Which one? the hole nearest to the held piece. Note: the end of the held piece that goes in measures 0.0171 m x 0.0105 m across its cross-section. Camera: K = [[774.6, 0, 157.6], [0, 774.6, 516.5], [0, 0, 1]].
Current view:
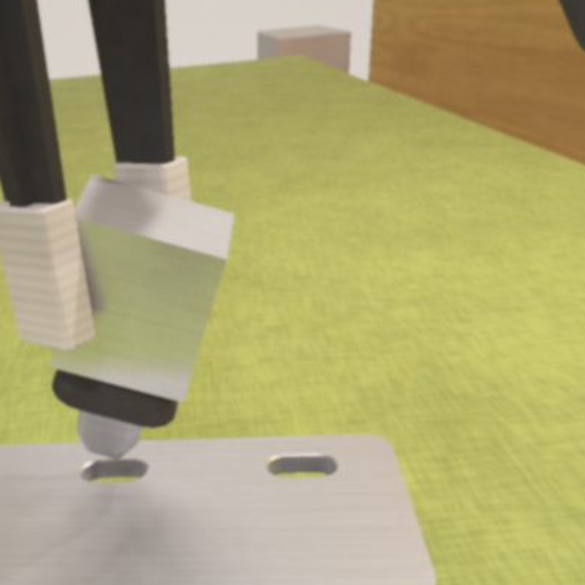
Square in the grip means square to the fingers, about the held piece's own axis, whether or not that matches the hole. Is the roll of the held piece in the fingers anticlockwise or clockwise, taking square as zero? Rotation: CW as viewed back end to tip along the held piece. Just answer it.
anticlockwise
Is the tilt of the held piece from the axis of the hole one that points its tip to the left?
yes
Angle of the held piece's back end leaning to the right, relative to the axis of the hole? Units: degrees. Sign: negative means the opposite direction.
15
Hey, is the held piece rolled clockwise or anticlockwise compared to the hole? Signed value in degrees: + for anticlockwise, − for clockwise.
-2
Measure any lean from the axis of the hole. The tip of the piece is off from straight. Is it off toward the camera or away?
away
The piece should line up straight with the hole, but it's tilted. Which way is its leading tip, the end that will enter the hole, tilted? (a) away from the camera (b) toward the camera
a
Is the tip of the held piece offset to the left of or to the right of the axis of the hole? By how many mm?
2 mm left
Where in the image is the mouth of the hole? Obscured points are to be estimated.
(114, 470)
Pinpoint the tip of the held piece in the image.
(104, 447)
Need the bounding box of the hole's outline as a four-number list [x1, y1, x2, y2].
[81, 459, 146, 481]
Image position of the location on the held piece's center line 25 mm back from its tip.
(121, 373)
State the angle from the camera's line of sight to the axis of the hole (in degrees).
60
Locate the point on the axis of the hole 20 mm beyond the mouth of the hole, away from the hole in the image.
(105, 405)
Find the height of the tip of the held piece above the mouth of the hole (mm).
8
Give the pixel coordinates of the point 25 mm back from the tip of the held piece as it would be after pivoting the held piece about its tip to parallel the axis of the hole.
(92, 360)
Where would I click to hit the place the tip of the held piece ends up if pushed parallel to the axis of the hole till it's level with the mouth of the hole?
(108, 472)
